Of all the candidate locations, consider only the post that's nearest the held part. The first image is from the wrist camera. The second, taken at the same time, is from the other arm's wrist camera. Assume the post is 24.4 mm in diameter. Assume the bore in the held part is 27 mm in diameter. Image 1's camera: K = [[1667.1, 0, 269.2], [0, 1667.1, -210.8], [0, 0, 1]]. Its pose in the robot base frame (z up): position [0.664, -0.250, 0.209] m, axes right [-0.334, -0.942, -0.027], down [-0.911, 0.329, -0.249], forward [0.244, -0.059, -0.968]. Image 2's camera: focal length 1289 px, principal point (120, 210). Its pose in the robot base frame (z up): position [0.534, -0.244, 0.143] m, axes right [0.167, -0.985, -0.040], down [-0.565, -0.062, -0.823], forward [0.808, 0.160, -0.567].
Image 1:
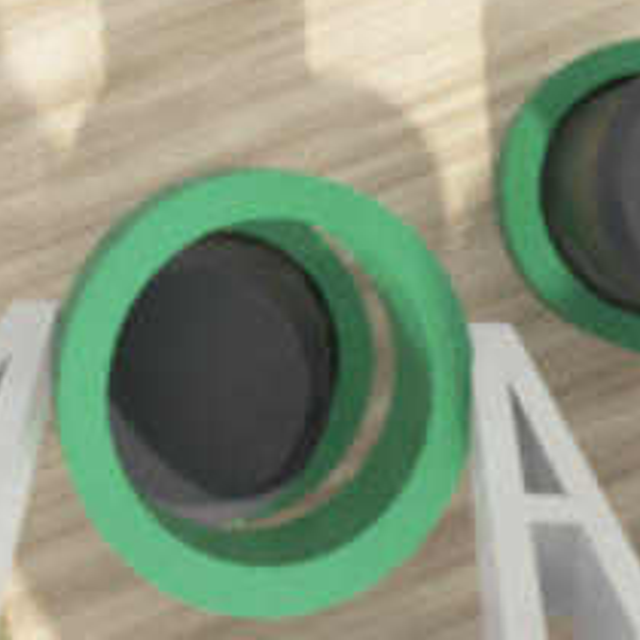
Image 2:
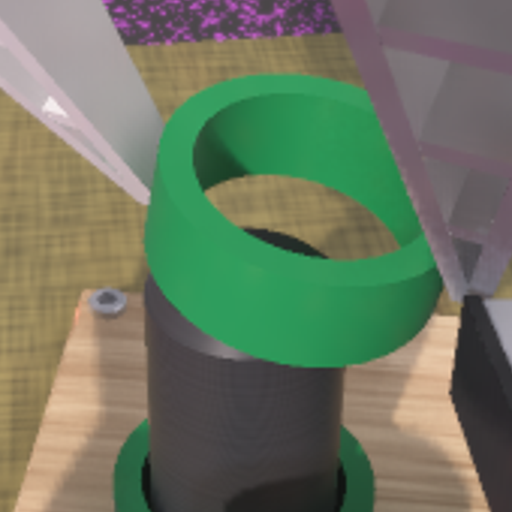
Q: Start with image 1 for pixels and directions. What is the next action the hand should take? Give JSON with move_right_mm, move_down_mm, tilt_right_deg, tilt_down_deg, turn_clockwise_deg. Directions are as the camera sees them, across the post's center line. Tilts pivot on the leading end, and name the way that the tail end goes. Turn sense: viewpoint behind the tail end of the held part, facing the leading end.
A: {"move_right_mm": -4.6, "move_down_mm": 2.0, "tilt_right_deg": -12, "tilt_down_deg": -3, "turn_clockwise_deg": 0}
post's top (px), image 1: (196, 385)
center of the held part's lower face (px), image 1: (246, 366)
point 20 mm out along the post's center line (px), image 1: (178, 410)
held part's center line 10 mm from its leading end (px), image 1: (266, 383)
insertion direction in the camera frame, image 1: [0.03, 0.25, 0.97]
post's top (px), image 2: (246, 278)
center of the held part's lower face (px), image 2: (291, 253)
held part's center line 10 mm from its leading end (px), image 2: (309, 189)
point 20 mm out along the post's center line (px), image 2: (249, 131)
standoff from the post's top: 4 mm
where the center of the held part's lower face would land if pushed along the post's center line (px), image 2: (290, 279)
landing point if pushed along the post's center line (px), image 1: (247, 362)
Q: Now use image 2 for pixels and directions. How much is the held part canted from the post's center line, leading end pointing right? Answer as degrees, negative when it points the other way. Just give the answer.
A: -10
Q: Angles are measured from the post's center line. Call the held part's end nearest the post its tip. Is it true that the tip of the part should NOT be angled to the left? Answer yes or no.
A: yes
